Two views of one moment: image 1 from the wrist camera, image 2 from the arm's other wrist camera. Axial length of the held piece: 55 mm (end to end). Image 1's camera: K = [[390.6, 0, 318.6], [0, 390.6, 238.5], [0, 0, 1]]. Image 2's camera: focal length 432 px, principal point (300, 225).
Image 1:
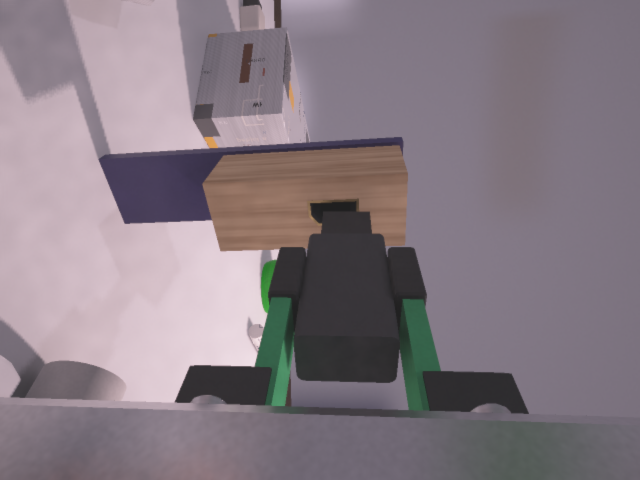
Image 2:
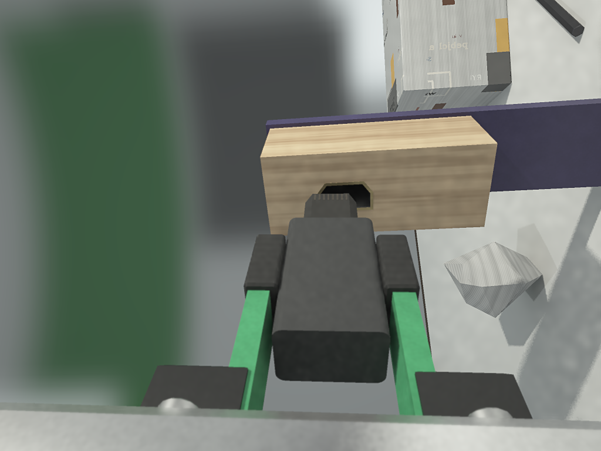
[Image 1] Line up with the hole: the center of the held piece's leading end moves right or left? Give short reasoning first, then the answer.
Tip at (346, 221), hole at (333, 212)
Gap along the axis ≈ 5.1 mm
Pushed straight in, it lands at (346, 213)
Its miss has a component of 12.8 px right
Scale that way ≈ 3.1 px/mm
Offset = 12.8 / 3.1 = 4.1 mm
Answer: left

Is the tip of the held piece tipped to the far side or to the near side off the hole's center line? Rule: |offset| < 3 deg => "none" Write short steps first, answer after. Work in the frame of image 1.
Tip at (346, 221)
50 mm back along its center line: (346, 341)
If it were straight, that would be at (343, 344)
The difference has a component of 3.0 px to the near side
At about 3.4 px/mm, that's 3.0 / 3.4 = 0.9 mm
Its rear end leans asin(0.9 / 50) = 1° that way, so its tip points to the far side
Answer: none
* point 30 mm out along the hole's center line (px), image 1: (329, 269)
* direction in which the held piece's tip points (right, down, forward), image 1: [0.06, -0.53, 0.85]
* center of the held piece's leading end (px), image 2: (330, 204)
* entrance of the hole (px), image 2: (344, 196)
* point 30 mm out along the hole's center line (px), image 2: (349, 256)
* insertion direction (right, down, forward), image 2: [0.05, -0.51, 0.86]
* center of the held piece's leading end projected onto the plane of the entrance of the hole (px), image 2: (330, 196)
